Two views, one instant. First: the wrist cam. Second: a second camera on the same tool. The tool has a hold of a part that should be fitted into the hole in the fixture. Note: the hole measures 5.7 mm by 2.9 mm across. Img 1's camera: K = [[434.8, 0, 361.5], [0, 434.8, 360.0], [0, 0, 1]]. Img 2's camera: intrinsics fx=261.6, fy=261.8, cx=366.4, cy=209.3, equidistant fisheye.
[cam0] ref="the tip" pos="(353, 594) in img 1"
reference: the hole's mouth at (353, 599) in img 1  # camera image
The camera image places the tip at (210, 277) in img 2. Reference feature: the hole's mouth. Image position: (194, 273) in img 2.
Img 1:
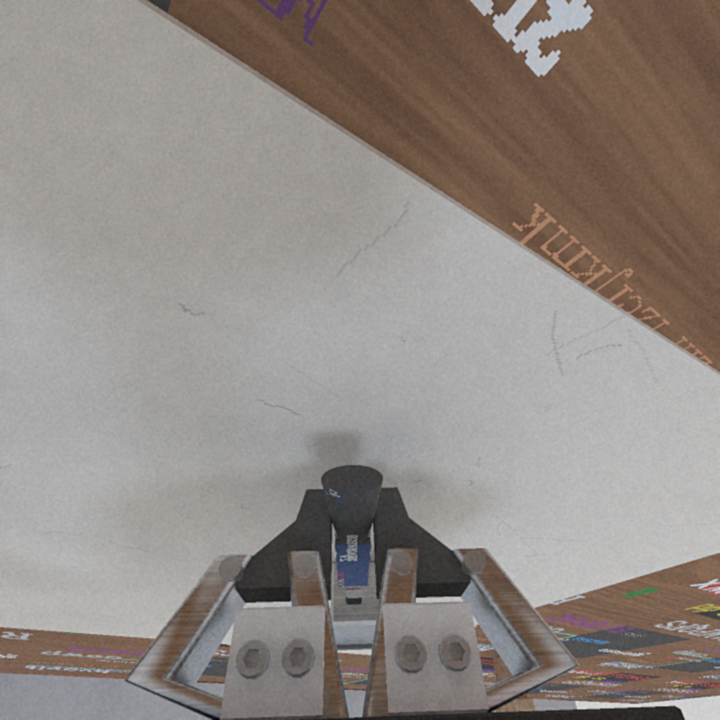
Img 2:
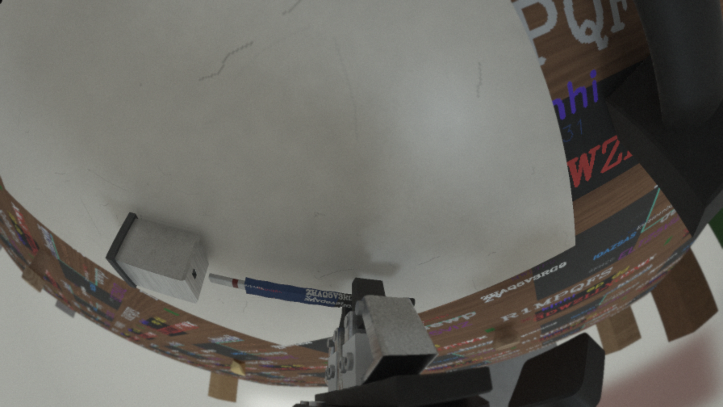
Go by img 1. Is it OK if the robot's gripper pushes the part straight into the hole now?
Yes. It's lined up and straight, so push it straight in.
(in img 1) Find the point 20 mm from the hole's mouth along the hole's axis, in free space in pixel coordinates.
(353, 583)
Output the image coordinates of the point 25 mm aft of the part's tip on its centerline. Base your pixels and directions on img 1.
(353, 571)
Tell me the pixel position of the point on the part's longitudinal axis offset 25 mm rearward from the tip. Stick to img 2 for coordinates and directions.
(269, 290)
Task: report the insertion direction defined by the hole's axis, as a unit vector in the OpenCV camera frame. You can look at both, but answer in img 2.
[-0.95, -0.18, -0.24]
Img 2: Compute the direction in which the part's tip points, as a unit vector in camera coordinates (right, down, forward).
[-0.95, -0.18, -0.24]
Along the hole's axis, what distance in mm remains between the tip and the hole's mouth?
7.1 mm
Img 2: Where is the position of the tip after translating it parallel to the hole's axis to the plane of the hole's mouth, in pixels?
(194, 273)
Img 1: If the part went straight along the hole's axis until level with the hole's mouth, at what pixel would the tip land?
(353, 599)
